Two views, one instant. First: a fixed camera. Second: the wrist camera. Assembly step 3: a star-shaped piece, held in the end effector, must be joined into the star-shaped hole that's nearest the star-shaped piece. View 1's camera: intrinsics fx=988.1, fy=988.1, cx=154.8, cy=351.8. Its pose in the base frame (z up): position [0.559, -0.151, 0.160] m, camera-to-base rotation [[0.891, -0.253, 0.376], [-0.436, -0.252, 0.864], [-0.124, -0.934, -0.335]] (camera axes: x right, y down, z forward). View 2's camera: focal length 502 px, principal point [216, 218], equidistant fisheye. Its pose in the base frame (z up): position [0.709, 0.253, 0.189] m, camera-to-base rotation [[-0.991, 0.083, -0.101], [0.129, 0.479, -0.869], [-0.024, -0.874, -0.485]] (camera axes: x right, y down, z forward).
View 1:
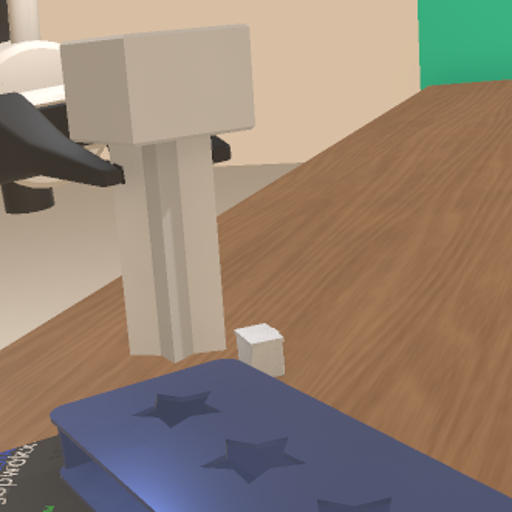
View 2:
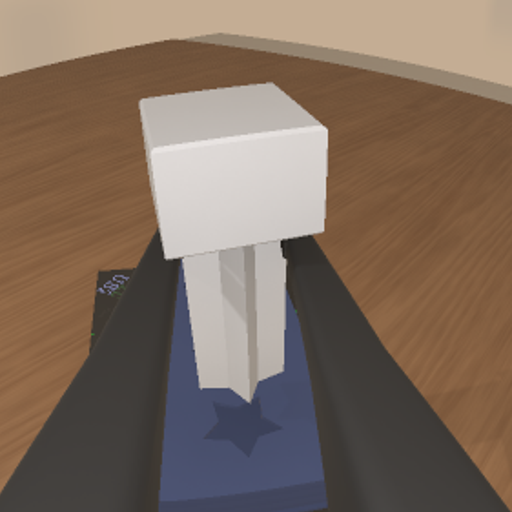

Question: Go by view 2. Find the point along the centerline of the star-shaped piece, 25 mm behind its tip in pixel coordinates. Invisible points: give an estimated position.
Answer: [236, 320]

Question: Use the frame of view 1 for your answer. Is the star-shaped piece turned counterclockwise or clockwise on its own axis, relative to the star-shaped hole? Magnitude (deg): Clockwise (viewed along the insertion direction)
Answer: 4° counterclockwise

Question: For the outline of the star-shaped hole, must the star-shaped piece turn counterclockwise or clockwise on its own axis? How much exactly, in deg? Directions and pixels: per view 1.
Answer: 4° clockwise

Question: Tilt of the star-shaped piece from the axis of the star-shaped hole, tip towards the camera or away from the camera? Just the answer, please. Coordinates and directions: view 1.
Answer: Towards

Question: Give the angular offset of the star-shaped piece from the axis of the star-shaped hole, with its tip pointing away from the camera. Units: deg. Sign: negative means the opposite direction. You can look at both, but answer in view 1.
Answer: -2

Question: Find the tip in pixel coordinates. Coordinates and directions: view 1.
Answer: [179, 347]

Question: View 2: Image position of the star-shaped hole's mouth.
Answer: [241, 423]

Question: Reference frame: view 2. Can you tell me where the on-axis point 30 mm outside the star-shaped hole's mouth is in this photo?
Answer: [242, 372]

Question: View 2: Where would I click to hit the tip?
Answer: [239, 370]

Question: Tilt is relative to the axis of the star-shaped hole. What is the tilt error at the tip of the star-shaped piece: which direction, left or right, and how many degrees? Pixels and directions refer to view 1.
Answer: Left, 2°

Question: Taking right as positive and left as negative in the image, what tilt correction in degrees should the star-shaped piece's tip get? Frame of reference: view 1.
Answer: 2°

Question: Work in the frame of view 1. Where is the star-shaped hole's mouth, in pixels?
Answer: [178, 407]

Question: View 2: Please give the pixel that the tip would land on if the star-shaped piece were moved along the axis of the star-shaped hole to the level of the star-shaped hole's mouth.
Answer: [238, 410]

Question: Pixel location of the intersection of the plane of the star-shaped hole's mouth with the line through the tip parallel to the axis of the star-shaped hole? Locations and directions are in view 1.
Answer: [187, 414]

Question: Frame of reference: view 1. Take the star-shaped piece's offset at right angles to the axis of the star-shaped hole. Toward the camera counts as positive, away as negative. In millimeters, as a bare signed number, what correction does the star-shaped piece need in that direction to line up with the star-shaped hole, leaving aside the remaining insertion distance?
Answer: -6.4

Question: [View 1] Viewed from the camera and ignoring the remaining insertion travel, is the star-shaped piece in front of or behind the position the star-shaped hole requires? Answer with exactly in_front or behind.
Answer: in_front

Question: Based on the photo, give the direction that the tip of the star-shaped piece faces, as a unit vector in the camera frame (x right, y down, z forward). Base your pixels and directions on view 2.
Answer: [0.07, 0.86, 0.51]

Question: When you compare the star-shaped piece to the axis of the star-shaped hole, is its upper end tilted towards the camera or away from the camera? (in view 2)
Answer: Towards

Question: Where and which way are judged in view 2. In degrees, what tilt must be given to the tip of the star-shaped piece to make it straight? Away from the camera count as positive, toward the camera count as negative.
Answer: -2°

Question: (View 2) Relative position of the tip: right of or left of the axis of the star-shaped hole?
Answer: Left

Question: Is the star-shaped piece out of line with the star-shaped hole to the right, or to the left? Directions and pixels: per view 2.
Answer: left

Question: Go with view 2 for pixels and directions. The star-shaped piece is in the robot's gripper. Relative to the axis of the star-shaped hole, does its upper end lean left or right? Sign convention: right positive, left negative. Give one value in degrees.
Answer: -2

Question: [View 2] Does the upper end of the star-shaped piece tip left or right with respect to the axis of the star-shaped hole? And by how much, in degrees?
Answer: 2° left
